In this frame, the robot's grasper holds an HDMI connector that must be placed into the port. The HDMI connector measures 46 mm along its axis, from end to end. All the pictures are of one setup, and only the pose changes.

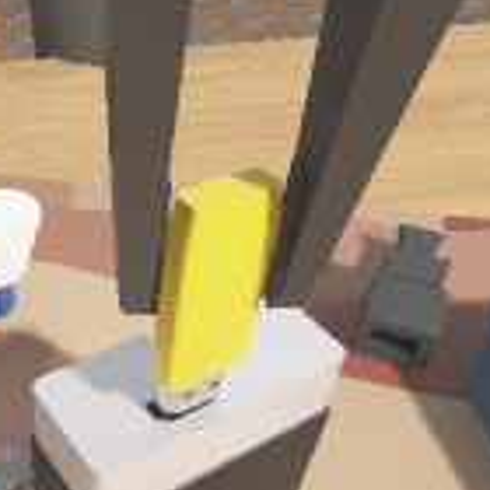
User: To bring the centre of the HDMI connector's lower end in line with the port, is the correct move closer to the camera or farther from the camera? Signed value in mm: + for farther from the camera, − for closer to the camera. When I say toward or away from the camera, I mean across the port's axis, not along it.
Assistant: 1.7
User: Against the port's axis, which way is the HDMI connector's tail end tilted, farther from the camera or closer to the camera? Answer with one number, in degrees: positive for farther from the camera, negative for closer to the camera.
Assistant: 3

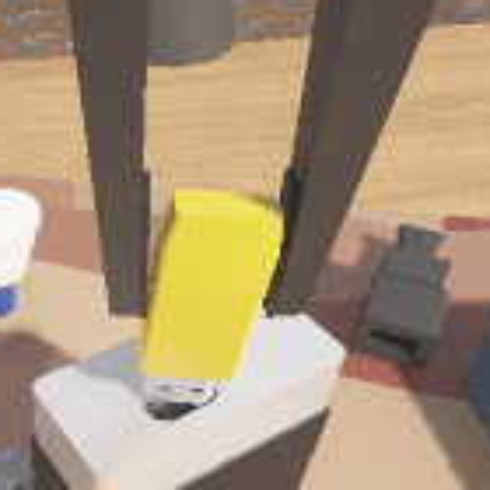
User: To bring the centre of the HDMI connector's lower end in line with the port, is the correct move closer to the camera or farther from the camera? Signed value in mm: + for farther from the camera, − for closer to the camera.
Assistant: -0.2
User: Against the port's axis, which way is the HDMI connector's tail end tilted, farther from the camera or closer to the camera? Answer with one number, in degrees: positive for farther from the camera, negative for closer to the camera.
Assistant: -1

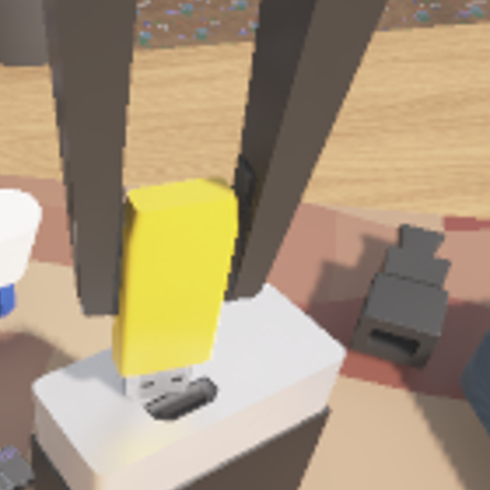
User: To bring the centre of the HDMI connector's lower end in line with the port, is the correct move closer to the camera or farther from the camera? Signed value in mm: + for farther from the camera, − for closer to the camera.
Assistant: -1.7
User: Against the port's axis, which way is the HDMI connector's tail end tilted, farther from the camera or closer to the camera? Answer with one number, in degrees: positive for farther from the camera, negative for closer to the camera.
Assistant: 0

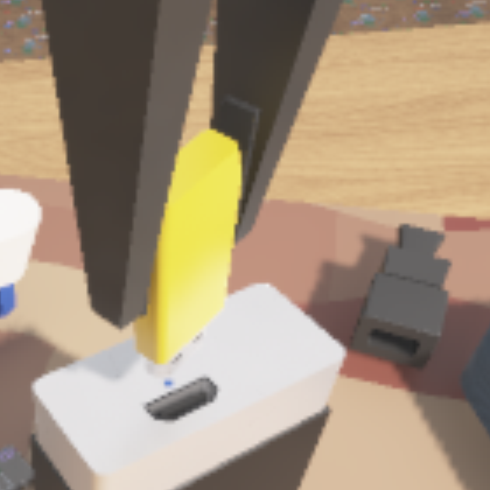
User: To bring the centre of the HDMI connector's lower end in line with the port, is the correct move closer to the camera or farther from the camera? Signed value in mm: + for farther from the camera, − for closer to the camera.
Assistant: -2.5
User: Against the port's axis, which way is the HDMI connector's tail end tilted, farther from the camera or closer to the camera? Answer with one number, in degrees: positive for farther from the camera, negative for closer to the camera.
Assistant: -9

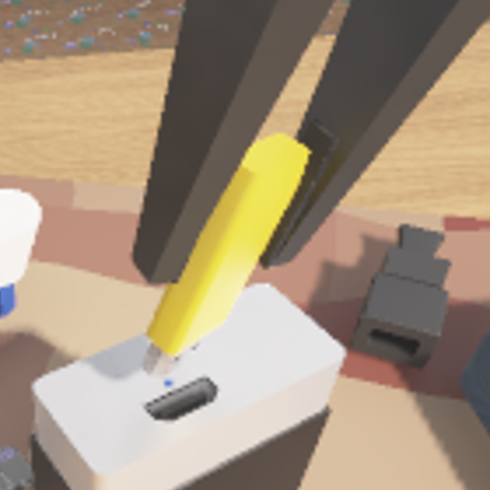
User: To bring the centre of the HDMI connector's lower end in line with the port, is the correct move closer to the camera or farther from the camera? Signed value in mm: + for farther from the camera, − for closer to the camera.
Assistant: -3.2
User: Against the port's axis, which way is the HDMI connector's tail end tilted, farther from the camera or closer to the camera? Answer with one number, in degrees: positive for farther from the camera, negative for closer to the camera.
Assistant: 5

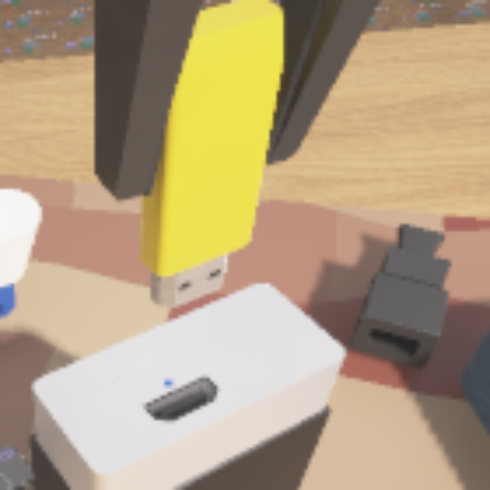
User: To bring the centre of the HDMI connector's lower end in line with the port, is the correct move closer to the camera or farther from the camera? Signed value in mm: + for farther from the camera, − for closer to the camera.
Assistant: -2.2
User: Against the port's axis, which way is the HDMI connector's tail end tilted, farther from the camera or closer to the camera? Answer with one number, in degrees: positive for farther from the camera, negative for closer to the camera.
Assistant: 1

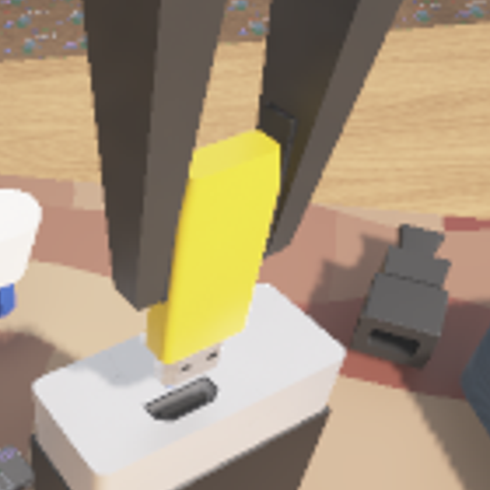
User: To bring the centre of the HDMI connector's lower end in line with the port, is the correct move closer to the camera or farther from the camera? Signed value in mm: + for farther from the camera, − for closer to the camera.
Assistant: 0.0
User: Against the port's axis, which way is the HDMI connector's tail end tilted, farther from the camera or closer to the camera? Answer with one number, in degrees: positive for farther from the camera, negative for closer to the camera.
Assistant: 0

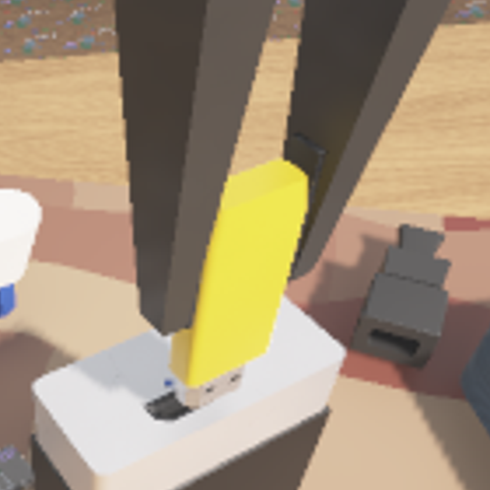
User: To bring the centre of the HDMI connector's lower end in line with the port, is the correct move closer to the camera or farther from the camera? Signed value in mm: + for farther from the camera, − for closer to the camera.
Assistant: 1.4
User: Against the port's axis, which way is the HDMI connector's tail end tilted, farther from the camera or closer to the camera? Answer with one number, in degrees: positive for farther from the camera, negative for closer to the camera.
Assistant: 0
